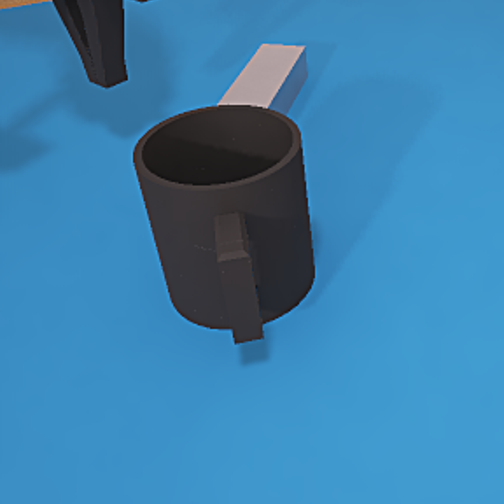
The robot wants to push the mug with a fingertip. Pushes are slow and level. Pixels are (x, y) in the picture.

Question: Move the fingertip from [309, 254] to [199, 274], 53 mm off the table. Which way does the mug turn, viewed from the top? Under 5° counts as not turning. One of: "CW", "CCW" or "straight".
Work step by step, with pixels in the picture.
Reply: In the picture, it goes mostly left.
The center of mass is at [235, 232]. Projected to the push's height, it's at [229, 199].
The push's line passes below the center of mass.
Pushing left, below the center of mass, turns it clockwise.
Answer: CW
